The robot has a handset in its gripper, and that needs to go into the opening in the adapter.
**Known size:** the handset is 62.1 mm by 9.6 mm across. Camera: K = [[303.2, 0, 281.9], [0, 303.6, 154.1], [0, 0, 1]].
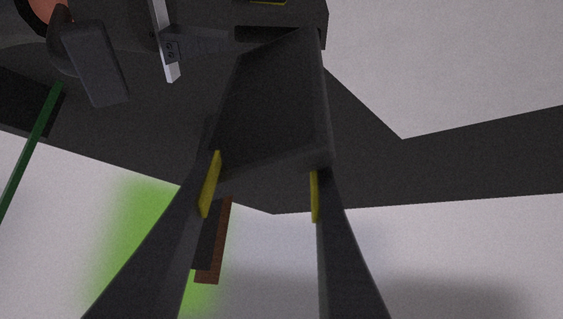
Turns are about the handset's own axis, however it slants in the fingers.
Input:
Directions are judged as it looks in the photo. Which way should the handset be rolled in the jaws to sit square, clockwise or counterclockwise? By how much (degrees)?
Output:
Clockwise, 25.7 deg

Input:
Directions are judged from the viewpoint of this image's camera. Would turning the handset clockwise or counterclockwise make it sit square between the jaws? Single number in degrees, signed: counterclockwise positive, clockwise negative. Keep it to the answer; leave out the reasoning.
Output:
-25.7

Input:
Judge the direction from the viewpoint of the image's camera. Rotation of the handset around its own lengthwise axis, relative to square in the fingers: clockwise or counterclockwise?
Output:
Counterclockwise

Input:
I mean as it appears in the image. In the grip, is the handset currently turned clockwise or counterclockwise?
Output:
Counterclockwise
